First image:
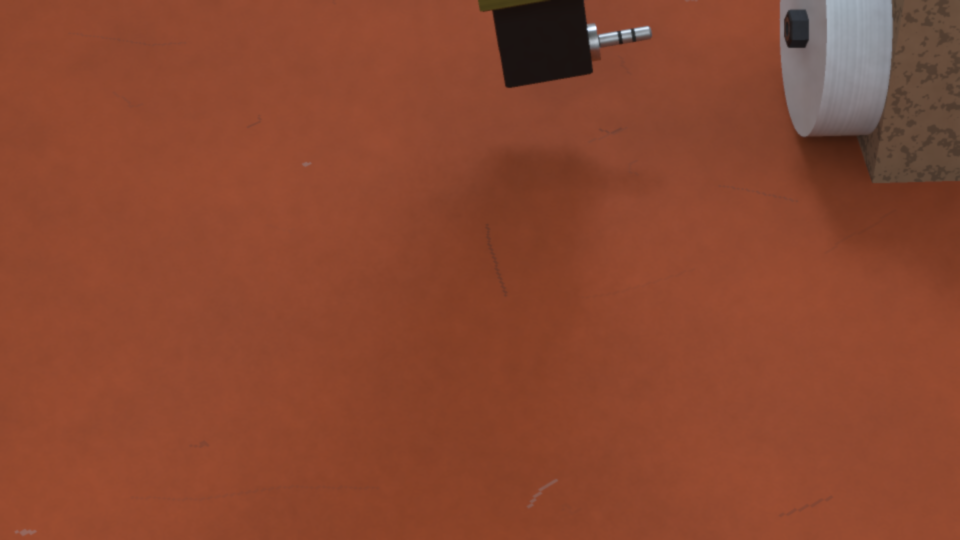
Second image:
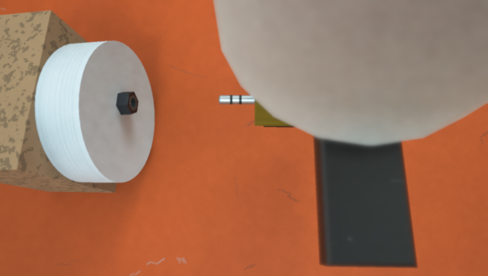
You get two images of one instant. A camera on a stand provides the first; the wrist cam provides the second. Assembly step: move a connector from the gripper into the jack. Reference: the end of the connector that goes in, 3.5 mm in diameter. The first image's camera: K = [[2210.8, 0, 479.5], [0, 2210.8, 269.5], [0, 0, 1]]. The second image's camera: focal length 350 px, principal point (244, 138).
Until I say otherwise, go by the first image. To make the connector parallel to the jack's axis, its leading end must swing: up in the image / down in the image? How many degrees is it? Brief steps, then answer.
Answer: Leading end at (651, 32)
10 mm back along its center line: (612, 38)
If it were straight, that would be at (612, 33)
The difference has a component of 5.7 px down in the image
At about 3.9 px/mm, that's 5.7 / 3.9 = 1.5 mm
Its rear end leans asin(1.5 / 10) = 9° that way, so its leading end points up in the image
=> Down, 9°

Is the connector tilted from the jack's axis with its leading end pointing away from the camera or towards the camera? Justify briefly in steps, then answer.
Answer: Leading end at (651, 32)
10 mm back along its center line: (612, 38)
If it were straight, that would be at (612, 33)
The difference has a component of 0.4 px away from the camera
At about 0.51 px/mm, that's 0.4 / 0.51 = 0.8 mm
Its rear end leans asin(0.8 / 10) = 5° that way, so its leading end points towards the camera
=> Towards

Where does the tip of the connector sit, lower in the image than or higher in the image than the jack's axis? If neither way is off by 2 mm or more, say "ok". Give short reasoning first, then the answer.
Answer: Leading end at (651, 32), jack at (787, 29)
Gap along the axis ≈ 35.6 mm
Pushed straight in, it lands at (787, 28)
Its miss has a component of 0.1 px up in the image
Scale that way ≈ 3.88 px/mm
Offset = 0.1 / 3.88 = 0.0 mm
=> ok

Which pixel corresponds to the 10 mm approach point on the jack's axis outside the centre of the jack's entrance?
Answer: (749, 29)

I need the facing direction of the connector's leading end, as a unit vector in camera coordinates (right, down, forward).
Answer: [0.99, -0.17, -0.02]

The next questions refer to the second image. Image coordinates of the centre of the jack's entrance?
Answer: (133, 102)

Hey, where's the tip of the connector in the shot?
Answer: (219, 99)

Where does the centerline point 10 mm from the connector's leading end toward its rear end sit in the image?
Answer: (245, 99)

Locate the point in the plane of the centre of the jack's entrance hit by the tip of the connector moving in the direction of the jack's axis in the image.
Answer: (133, 102)

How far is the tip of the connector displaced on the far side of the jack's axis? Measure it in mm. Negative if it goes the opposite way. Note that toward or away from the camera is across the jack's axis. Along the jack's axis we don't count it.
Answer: 0.0
